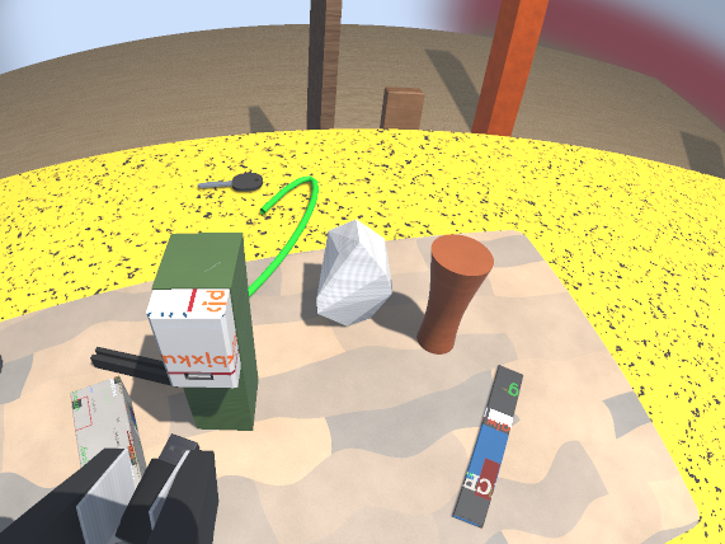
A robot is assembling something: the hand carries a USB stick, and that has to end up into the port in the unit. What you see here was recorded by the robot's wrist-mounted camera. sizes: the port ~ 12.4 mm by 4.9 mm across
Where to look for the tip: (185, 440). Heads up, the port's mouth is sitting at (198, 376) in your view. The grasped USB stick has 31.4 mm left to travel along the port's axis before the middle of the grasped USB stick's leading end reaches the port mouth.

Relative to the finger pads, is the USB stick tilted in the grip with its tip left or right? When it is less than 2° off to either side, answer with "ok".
right
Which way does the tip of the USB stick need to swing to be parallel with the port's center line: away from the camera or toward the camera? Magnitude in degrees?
away, 8°
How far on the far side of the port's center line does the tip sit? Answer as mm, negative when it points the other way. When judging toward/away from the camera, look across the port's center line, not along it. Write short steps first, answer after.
Tip at (185, 440), port at (198, 376)
Gap along the axis ≈ 31.4 mm
Pushed straight in, it lands at (198, 374)
Its miss has a component of 2.2 px toward the camera
Scale that way ≈ 1.37 px/mm
Offset = 2.2 / 1.37 = 1.6 mm
=> -1.6
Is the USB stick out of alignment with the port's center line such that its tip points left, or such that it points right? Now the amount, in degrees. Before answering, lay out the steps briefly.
Tip at (185, 440)
30 mm back along its center line: (150, 509)
If it were straight, that would be at (174, 513)
The difference has a component of 24.4 px left
At about 2.73 px/mm, that's 24.4 / 2.73 = 8.9 mm
Its back end leans asin(8.9 / 30) = 17° that way, so its tip points right
=> right, 17°
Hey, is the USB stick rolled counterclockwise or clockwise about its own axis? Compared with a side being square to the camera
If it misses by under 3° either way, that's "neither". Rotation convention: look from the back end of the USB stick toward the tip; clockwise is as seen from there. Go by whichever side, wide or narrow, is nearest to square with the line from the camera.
counterclockwise
